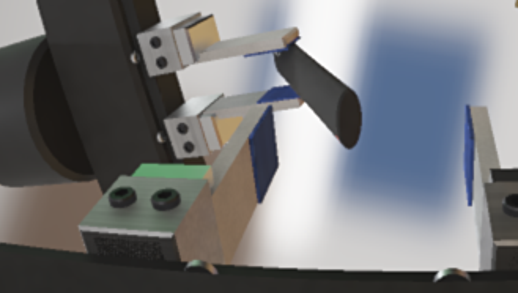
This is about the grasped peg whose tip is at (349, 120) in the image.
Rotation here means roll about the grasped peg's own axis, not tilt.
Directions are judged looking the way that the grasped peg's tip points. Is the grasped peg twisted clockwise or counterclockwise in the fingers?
counterclockwise
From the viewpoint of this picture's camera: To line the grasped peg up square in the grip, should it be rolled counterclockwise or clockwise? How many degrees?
counterclockwise, 12°
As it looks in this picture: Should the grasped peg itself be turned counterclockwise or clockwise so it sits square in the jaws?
counterclockwise
